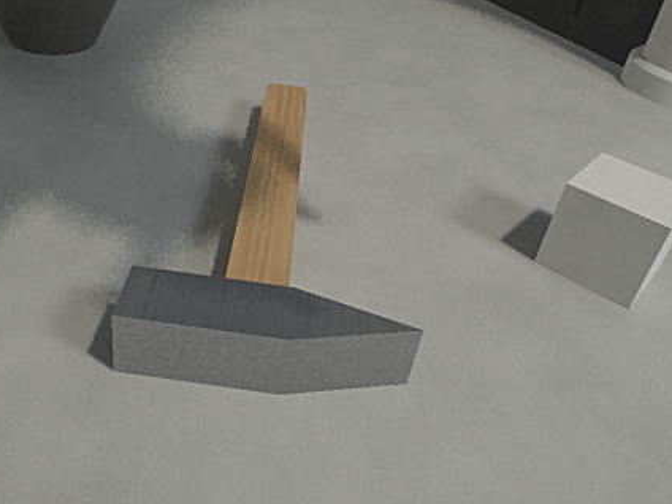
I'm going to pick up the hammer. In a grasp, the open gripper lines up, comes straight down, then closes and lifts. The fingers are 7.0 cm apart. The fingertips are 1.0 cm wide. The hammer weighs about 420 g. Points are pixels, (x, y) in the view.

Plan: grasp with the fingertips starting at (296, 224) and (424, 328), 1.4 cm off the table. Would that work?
No
